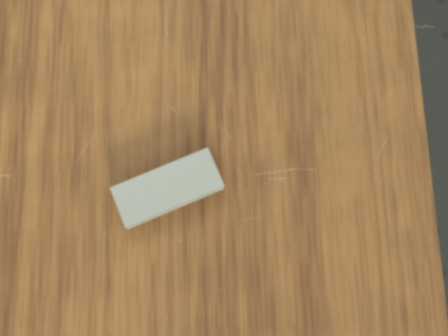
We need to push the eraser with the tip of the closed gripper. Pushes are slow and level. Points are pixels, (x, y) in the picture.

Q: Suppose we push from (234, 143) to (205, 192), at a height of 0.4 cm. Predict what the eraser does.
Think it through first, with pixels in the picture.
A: In the picture, it goes mostly down.
The center of mass is at (167, 188).
The push's line passes right of the center of mass.
Pushing down, right of the center of mass, turns it clockwise.
Answer: It slides, and turns clockwise by about 15° (seen from above).
